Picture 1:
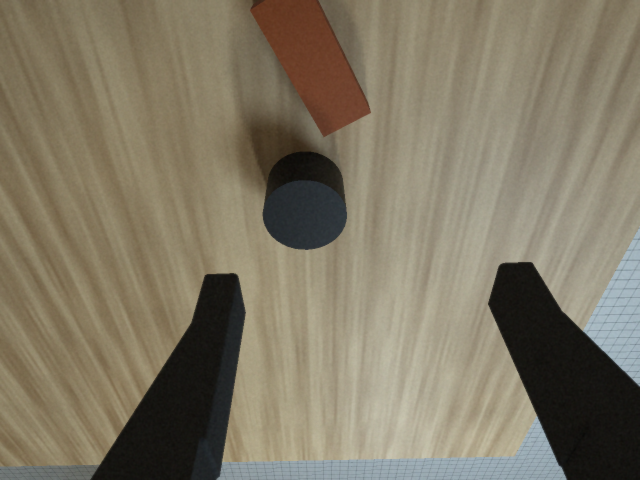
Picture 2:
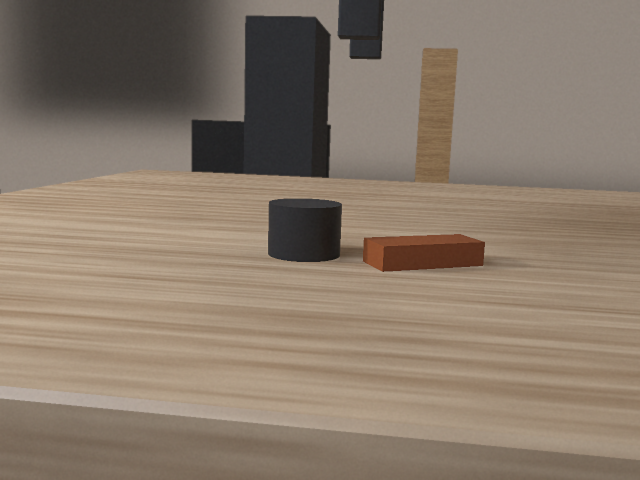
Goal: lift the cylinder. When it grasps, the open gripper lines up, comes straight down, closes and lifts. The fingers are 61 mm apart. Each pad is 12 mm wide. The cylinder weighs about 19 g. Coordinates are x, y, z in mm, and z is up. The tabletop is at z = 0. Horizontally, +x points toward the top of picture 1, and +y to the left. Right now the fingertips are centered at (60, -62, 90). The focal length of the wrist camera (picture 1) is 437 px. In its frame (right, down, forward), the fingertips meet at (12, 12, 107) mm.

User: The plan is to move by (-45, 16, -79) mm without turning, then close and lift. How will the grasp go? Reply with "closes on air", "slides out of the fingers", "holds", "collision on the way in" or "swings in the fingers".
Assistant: slides out of the fingers

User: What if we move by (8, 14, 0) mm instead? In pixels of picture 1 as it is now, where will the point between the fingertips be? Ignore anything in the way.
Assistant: (310, 263)

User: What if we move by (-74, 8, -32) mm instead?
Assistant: (326, 366)

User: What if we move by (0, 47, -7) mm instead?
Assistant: (181, 273)

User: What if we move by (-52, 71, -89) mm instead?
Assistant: (192, 238)

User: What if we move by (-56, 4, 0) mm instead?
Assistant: (344, 414)

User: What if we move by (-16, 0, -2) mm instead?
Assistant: (362, 326)
